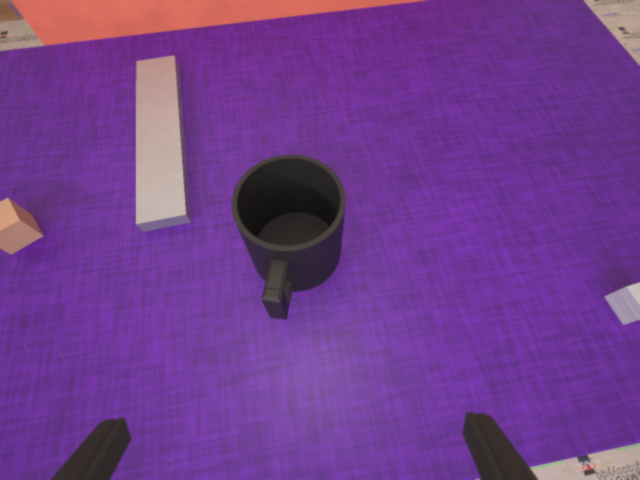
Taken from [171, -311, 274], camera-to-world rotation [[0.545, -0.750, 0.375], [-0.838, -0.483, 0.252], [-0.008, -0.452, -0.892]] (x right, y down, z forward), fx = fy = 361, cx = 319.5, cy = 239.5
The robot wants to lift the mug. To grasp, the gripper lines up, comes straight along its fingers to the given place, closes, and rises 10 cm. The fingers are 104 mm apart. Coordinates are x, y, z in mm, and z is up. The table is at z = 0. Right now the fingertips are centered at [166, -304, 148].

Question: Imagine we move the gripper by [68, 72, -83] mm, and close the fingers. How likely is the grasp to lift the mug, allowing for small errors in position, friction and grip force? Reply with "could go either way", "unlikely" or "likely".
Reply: likely

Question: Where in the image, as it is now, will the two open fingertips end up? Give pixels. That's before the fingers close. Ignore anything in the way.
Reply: [190, 256] and [354, 253]

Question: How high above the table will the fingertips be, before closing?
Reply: 65 mm

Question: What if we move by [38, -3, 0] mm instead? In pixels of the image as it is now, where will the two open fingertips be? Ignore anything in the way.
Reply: [217, 330] and [515, 325]

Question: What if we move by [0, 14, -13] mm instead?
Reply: [118, 402] and [413, 397]

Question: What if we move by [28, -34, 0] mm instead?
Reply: [269, 411] and [599, 405]
